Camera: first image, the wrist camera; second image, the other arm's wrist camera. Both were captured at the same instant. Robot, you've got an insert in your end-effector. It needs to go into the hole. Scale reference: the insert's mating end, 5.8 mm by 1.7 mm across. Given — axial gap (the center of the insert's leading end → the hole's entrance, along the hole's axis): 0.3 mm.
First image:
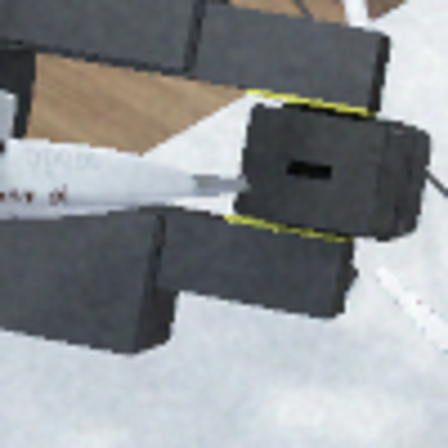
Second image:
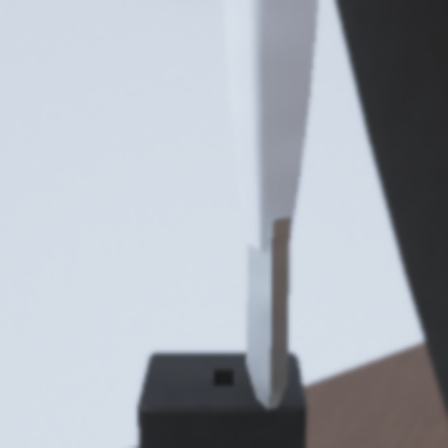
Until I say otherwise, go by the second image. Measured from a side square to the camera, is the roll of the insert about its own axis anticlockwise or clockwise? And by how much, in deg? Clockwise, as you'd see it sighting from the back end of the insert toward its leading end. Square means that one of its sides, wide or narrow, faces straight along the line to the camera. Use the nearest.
23° anticlockwise

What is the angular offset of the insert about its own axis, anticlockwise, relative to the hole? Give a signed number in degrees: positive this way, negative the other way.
+21

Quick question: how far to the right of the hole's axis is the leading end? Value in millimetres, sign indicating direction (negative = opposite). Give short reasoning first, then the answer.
Leading end at [266, 402], hole at [222, 377]
Gap along the axis ≈ 0.3 mm
Pushed straight in, it lands at [266, 405]
Its miss has a component of 43.7 px to the right
Scale that way ≈ 10.14 px/mm
Offset = 43.7 / 10.14 = 4.3 mm
Answer: +4.3

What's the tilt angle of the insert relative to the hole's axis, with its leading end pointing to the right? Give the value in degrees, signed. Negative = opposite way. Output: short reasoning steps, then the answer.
Leading end at [266, 402]
30 mm back along its center line: [269, 74]
If it were straight, that would be at [269, 69]
The difference has a component of 0.5 px to the left
At about 11.76 px/mm, that's 0.5 / 11.76 = 0.0 mm
Its back end leans asin(0.0 / 30) = 0° that way
Answer: 0

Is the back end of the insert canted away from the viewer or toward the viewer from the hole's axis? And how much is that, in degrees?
6° toward

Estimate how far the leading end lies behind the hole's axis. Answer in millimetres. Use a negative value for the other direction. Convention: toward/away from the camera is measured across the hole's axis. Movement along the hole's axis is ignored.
-9.6

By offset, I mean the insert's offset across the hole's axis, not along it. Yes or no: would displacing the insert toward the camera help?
No
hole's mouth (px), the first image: [309, 170]
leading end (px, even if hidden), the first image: [237, 187]
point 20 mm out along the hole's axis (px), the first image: [265, 168]
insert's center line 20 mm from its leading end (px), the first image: [166, 185]
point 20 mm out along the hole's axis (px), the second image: [222, 176]
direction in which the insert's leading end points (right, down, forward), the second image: [0.00, 0.88, 0.47]
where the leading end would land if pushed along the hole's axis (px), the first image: [238, 187]
